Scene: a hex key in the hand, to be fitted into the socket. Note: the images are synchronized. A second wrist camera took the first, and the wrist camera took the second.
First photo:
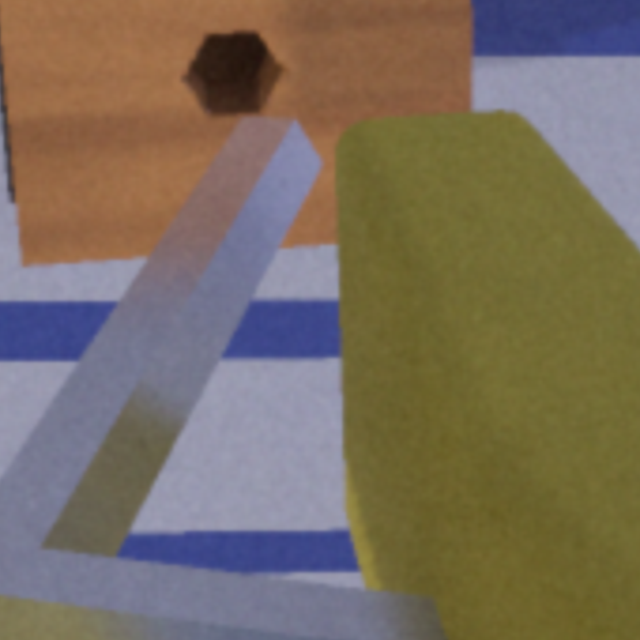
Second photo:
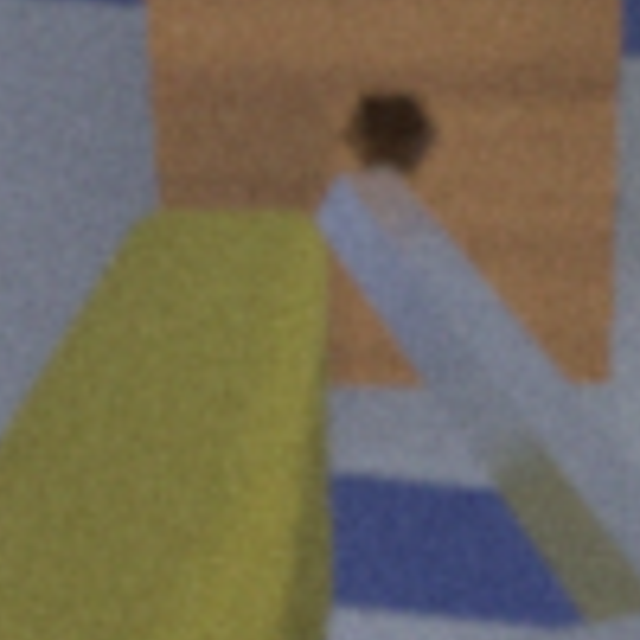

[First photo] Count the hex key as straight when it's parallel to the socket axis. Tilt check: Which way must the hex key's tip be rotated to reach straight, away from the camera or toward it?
The tip must be rotated 5° toward the camera.
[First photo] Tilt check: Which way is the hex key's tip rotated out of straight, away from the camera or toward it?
The tip is rotated 5° away from the camera.
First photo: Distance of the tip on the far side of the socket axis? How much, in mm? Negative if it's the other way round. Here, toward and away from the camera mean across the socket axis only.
0
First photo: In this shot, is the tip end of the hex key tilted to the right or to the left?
It's tilted to the right.
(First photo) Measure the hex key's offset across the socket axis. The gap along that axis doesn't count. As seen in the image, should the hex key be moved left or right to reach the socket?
Left
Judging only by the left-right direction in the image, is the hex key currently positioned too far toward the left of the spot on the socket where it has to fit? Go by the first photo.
No
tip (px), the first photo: (271, 158)
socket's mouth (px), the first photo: (234, 74)
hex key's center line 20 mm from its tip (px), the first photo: (171, 327)
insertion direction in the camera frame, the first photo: [0.00, -0.33, 0.94]
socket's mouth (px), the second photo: (389, 135)
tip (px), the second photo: (364, 211)
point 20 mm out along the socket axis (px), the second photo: (377, 268)
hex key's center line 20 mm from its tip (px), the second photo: (491, 382)
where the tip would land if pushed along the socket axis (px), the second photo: (373, 134)
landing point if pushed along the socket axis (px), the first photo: (249, 75)
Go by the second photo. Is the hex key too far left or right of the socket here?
left
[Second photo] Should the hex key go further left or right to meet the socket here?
right
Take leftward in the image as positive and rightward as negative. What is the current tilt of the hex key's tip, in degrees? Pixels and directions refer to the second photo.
18°
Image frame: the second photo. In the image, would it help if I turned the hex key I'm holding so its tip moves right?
Yes
